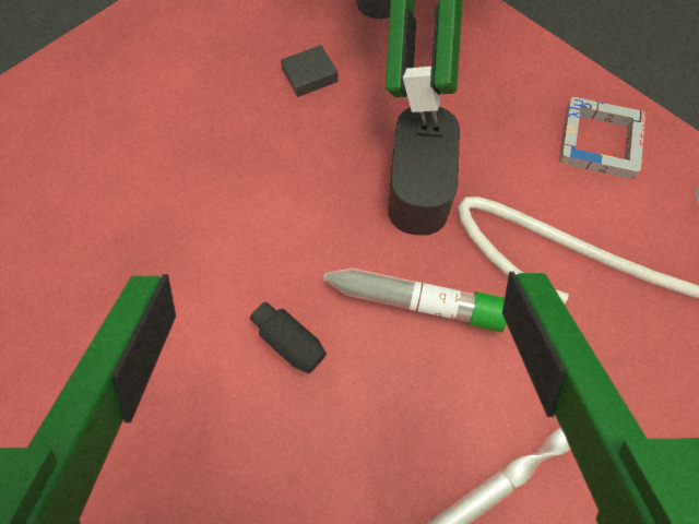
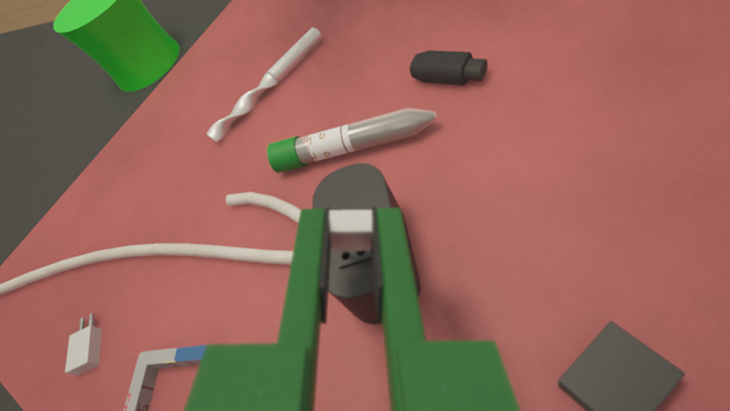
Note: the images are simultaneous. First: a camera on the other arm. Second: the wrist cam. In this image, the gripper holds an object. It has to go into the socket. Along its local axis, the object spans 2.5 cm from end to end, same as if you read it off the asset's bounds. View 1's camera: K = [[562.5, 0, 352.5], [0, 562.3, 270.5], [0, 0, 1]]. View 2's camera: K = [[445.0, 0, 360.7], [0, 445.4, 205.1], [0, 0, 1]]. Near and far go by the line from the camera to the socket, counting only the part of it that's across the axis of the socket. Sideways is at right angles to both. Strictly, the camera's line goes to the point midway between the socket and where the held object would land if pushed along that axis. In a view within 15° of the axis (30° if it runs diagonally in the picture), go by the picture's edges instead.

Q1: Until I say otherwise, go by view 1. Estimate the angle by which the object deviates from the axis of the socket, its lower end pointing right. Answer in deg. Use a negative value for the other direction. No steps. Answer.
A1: 20.1
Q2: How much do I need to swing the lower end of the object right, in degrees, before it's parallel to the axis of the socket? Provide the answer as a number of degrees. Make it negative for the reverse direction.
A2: -20.1
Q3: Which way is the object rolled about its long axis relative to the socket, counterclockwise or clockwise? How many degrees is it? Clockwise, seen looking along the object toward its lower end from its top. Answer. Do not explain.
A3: clockwise, 9.7°
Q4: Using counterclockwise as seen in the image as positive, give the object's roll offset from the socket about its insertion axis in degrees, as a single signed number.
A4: -9.7
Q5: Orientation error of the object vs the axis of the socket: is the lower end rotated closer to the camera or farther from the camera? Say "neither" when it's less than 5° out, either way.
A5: closer
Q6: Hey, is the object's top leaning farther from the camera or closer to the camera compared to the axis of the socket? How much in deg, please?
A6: farther, 12.9°
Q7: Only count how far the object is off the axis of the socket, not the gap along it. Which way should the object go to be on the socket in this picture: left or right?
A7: right
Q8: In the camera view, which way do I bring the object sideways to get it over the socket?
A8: To the right
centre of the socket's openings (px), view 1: (430, 127)
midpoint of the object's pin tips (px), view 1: (429, 122)
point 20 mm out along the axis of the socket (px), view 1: (436, 96)
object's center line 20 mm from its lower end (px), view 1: (420, 82)
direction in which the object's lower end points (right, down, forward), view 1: [0.29, 0.61, 0.74]
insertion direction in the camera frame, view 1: [0.00, 0.39, 0.92]
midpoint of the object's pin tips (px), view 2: (351, 248)
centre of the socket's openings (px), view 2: (353, 253)
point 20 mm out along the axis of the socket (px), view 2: (328, 222)
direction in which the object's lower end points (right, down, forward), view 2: [-0.02, 0.38, 0.92]
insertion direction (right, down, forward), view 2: [0.34, 0.52, 0.78]
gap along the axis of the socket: 3.5 mm
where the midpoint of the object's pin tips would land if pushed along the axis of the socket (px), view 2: (355, 253)
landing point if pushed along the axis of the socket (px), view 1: (428, 127)
